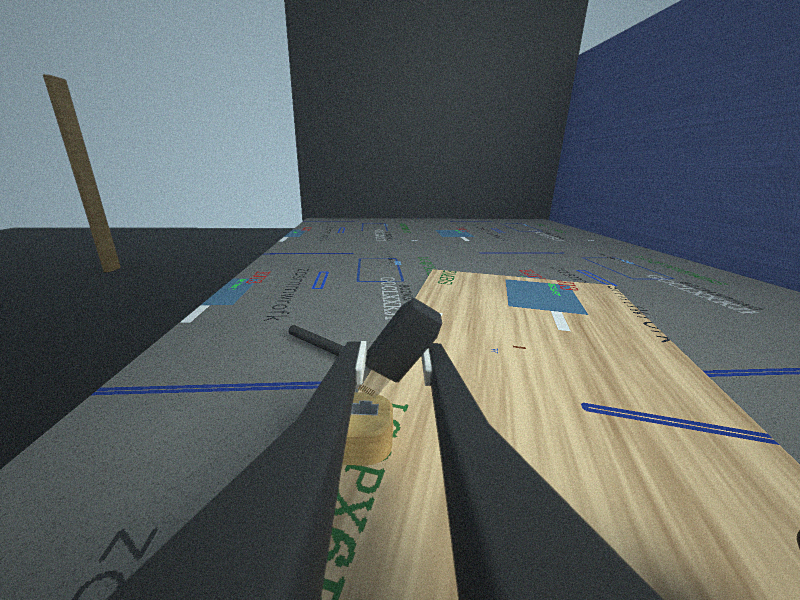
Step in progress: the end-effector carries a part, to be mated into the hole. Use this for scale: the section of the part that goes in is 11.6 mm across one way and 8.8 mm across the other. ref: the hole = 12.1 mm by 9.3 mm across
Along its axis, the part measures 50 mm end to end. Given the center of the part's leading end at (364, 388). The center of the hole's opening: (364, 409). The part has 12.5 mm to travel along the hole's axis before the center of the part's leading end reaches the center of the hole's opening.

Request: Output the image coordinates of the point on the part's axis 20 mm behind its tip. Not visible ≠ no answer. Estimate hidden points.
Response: (388, 359)
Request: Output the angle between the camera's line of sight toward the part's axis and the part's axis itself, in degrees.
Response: 52
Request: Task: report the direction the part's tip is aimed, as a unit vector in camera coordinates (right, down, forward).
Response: [-0.54, 0.74, 0.40]
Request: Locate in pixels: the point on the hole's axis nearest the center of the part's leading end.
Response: (364, 387)
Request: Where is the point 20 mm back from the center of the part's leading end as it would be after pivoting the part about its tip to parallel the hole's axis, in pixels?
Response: (364, 350)
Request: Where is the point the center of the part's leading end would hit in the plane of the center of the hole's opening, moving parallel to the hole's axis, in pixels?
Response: (365, 410)
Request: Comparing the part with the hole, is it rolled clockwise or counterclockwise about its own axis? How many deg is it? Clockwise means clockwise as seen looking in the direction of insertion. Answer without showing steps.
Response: 1 degree counterclockwise
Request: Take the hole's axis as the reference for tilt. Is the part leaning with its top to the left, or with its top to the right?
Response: Top to the right
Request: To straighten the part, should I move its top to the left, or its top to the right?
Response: Top to the left
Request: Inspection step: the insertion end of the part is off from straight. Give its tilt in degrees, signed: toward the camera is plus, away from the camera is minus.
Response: -10°
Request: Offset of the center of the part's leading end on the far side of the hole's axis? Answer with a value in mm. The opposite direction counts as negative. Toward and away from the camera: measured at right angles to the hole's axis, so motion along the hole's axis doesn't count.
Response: -0.7
